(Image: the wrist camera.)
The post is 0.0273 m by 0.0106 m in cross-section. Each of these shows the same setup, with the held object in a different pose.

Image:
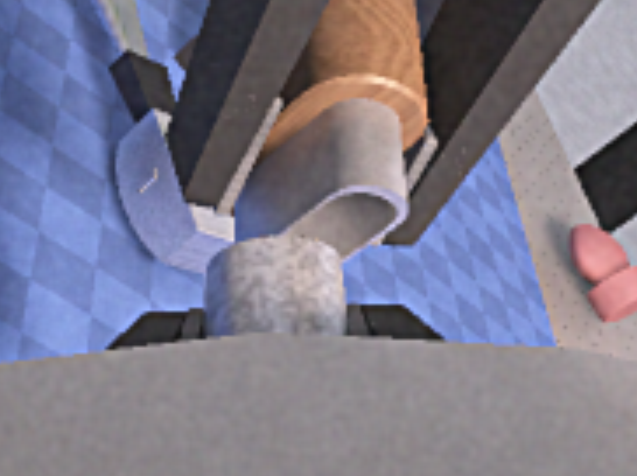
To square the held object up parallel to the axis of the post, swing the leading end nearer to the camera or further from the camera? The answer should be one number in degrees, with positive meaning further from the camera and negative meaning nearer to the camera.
3
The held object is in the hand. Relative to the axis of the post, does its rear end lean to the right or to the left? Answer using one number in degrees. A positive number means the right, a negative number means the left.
3
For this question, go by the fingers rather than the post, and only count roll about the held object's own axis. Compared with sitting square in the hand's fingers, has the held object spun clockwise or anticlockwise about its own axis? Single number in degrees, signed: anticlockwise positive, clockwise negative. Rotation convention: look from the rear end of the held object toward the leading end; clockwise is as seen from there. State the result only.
-5
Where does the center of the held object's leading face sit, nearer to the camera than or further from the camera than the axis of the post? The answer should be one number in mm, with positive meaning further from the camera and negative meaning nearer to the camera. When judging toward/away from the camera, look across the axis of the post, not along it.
-2

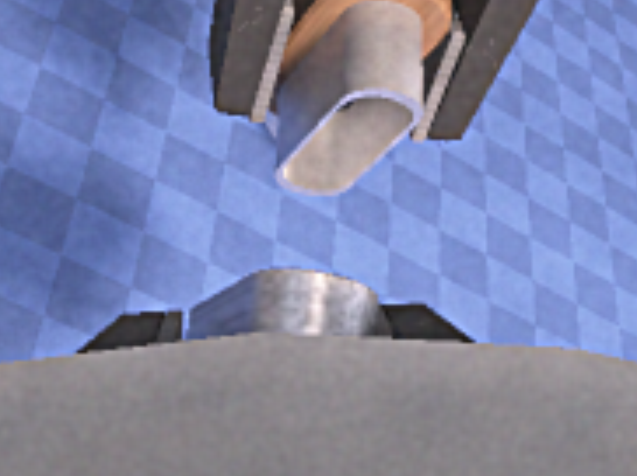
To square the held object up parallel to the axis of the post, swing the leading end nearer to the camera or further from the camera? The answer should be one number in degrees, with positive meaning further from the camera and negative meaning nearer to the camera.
8
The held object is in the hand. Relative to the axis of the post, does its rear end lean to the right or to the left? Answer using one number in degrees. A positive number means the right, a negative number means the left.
-5
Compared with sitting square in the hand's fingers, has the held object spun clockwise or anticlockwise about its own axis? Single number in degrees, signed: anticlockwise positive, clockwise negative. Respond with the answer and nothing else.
-24
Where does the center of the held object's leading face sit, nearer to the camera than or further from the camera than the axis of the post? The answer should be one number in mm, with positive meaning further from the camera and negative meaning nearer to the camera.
-1
